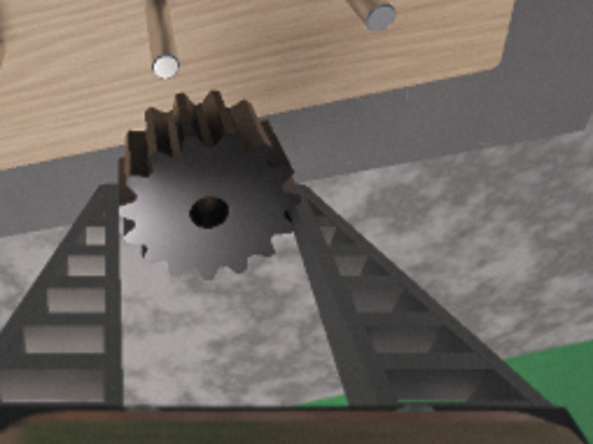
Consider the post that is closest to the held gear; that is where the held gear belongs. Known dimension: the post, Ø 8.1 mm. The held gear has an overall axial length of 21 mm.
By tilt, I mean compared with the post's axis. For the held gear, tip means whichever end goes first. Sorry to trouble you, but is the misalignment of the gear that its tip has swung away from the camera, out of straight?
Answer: Yes
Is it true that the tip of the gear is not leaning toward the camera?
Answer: Yes
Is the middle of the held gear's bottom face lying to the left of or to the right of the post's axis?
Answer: right
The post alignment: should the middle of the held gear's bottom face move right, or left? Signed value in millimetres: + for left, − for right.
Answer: 3.7
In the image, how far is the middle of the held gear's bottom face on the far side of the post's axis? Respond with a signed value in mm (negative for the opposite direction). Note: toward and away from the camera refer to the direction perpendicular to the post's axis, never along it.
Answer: 5.8
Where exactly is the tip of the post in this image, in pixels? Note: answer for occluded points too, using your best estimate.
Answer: (165,67)
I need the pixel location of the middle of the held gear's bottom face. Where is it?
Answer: (197,163)
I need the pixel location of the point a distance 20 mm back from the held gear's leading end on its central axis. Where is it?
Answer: (208,211)
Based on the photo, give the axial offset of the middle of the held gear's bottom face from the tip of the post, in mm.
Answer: 39.4 mm
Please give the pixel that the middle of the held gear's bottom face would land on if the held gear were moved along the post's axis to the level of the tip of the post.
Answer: (181,81)
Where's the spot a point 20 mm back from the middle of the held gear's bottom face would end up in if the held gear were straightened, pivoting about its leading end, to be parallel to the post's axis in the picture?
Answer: (208,220)
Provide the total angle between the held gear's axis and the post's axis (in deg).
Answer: 7°
